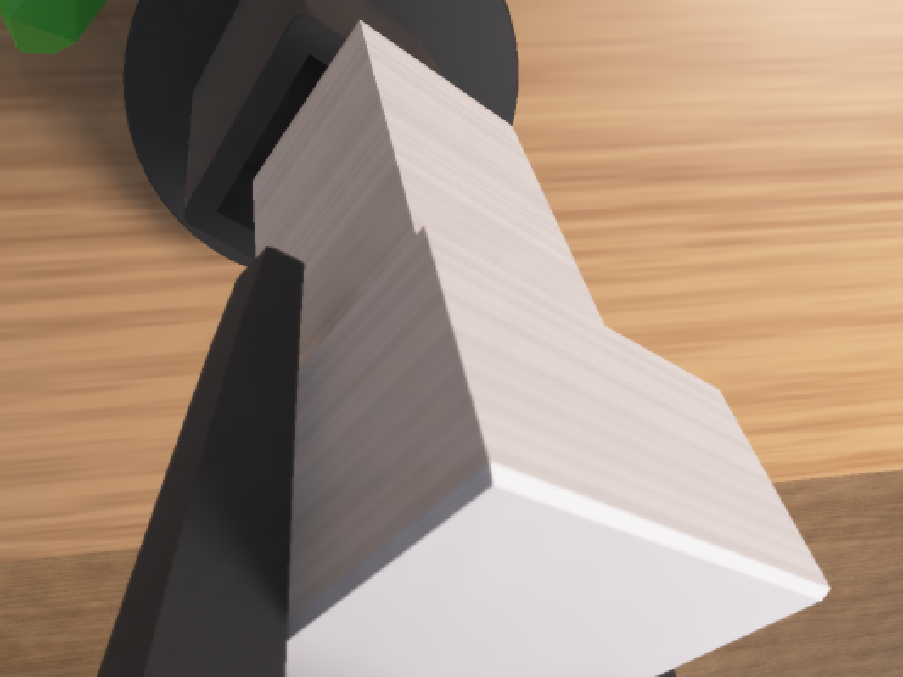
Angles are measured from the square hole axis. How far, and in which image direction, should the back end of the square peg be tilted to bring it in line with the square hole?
4° to the right

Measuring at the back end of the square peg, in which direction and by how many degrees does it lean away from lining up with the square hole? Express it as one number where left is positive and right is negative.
+4°

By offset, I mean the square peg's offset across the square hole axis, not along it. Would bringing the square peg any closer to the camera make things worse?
Yes

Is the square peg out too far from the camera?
No

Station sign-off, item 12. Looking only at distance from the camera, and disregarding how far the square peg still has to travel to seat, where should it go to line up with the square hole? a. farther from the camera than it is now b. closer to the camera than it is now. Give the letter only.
a

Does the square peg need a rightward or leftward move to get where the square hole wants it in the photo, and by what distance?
Leftward, 9.5 mm

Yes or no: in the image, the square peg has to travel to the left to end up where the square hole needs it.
Yes

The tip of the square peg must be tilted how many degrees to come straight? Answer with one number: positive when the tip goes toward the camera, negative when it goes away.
-8°

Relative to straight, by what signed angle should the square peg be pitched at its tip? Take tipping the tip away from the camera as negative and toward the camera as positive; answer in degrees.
-8°
